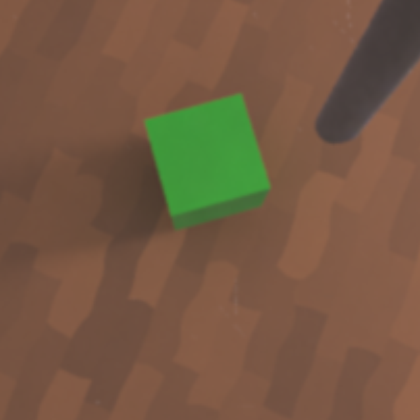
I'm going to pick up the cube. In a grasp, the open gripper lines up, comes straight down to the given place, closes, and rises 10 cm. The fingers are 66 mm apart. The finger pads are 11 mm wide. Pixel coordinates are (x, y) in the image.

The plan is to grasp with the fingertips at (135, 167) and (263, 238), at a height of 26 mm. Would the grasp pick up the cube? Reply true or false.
false
